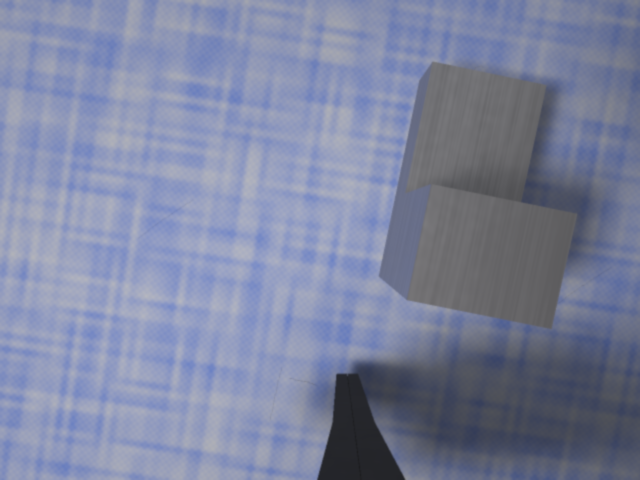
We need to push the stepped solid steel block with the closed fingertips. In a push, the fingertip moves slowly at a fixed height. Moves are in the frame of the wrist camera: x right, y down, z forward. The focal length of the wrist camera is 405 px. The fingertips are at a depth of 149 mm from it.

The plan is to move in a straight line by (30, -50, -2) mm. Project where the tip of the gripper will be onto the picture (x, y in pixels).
(428, 253)

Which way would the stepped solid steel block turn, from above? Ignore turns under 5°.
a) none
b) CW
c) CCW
a

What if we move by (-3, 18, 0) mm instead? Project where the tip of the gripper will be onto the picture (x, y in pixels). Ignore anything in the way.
(337, 437)
